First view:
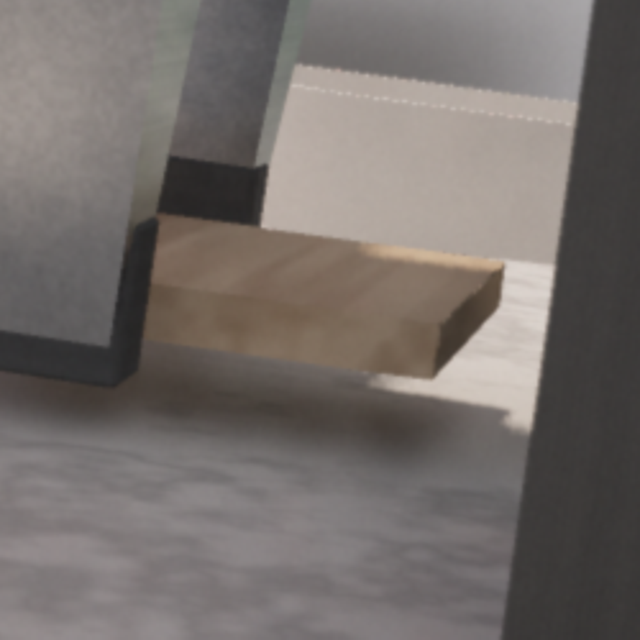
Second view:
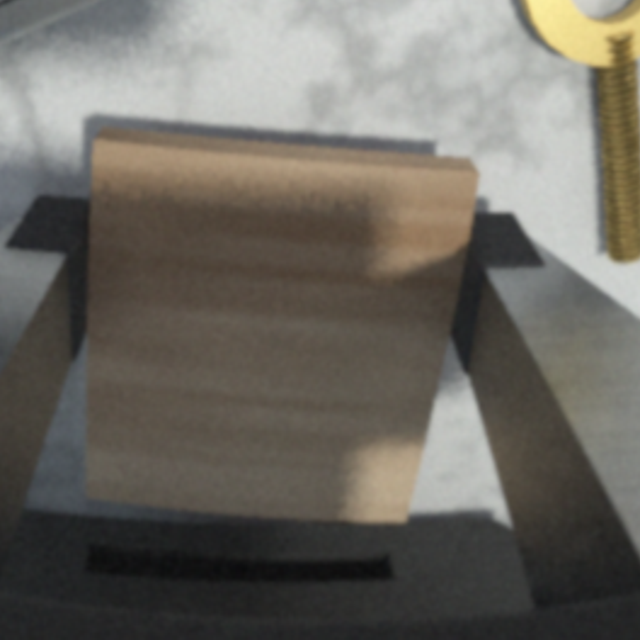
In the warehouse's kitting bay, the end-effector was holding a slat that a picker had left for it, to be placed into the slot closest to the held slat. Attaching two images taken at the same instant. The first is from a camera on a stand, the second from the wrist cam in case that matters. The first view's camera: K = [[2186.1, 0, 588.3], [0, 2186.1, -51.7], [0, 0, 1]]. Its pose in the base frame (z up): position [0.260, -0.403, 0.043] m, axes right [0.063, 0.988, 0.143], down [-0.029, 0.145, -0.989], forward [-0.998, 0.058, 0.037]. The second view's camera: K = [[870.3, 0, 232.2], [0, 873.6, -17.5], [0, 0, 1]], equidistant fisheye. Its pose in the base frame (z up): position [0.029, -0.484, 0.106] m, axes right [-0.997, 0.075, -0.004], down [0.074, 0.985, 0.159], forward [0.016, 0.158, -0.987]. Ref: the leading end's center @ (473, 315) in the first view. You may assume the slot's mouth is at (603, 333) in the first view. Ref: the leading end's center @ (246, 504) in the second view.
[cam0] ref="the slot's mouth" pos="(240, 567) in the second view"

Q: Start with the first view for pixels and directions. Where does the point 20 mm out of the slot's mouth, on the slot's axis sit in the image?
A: (410, 304)
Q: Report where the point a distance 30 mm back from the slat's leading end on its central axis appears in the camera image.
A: (189, 275)
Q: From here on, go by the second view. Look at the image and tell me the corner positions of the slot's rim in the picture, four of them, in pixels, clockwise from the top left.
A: (89, 543), (389, 551), (395, 579), (83, 572)
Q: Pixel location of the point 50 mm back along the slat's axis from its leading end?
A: (285, 181)
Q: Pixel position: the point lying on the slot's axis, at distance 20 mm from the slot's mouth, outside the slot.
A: (246, 471)
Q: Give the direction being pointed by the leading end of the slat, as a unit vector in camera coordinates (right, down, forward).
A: [-0.08, 0.99, 0.14]
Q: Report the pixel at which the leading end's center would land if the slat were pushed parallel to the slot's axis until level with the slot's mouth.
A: (242, 566)
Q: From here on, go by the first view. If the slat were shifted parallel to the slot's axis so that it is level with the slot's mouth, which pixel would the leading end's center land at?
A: (603, 335)
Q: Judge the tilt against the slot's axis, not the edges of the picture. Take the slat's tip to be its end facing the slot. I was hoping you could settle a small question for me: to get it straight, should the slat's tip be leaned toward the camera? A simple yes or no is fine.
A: No
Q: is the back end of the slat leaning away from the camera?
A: yes
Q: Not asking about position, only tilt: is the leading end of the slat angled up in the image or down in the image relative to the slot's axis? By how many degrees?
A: Up, 1 deg
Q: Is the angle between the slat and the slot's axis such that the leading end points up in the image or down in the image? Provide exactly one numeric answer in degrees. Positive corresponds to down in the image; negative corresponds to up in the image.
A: -1
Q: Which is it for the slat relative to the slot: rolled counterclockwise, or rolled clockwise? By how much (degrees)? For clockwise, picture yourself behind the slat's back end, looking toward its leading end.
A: Clockwise, 2 deg
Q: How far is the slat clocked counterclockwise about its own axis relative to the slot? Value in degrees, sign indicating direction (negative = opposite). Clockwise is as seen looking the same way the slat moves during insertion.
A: -2
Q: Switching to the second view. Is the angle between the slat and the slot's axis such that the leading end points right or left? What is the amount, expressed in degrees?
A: Left, 2 deg
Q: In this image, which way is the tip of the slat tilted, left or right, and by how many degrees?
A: Left, 2 degrees
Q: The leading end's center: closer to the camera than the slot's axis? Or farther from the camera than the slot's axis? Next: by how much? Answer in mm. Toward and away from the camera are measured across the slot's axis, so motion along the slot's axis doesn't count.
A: Farther, 0.2 mm
